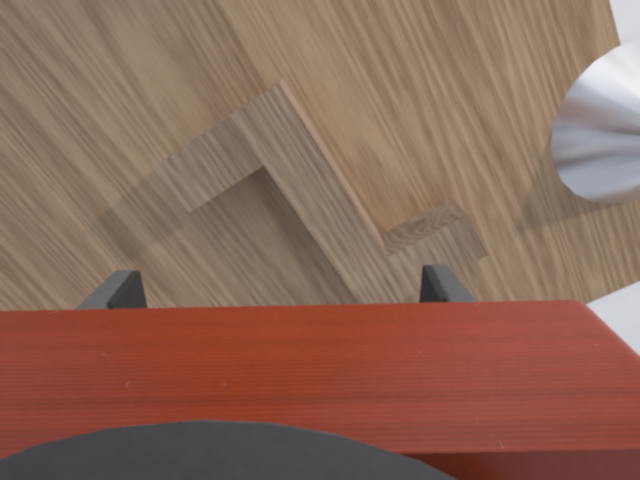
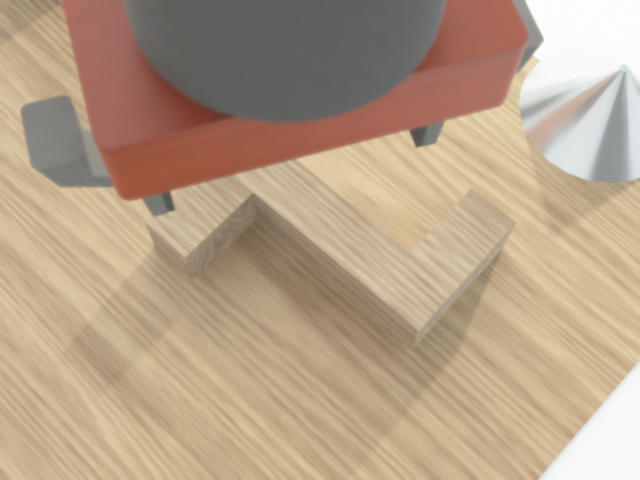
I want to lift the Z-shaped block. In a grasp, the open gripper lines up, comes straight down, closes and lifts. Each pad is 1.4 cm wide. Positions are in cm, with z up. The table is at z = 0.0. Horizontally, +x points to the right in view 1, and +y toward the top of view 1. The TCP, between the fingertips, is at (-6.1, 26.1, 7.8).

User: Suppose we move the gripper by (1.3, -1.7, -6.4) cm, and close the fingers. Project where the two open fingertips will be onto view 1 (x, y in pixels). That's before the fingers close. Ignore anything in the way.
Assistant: (235, 247) and (412, 244)

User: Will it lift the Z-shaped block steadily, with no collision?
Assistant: No.
